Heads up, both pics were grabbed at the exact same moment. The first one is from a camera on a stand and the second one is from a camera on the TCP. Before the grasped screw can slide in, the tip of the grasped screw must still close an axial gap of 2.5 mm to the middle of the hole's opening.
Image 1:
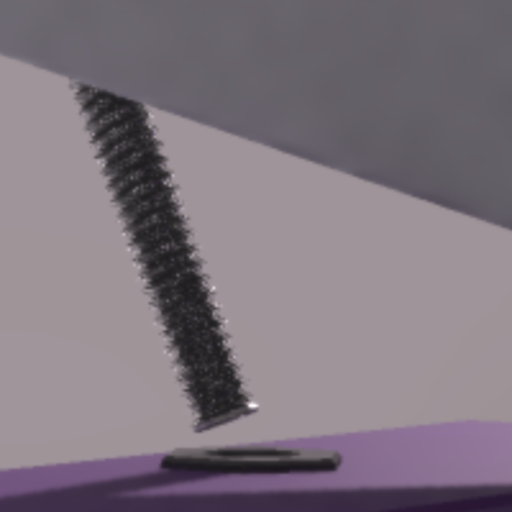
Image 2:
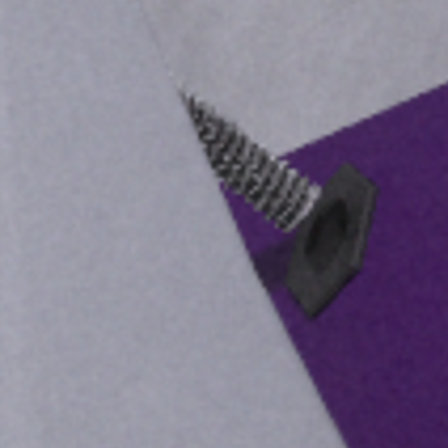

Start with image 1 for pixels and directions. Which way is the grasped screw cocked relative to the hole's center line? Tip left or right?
right
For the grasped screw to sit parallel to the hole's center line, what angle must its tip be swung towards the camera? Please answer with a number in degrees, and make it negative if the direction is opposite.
-6
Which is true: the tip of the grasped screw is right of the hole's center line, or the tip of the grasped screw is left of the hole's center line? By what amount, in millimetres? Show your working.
Tip at (227, 422), hole at (252, 453)
Gap along the axis ≈ 2.5 mm
Pushed straight in, it lands at (226, 452)
Its miss has a component of 25.4 px left
Scale that way ≈ 12.07 px/mm
Offset = 25.4 / 12.07 = 2.1 mm
Answer: 2.1 mm left
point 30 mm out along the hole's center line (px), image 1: (257, 86)
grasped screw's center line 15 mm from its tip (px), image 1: (165, 252)
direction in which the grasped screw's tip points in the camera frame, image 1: [0.34, 0.94, 0.01]
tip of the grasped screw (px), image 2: (303, 212)
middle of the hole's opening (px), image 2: (325, 237)
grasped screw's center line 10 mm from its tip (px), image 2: (225, 150)
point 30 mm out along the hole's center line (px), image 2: (49, 131)
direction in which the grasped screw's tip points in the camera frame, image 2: [0.79, 0.61, -0.04]
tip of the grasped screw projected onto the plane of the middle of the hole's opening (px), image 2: (325, 220)
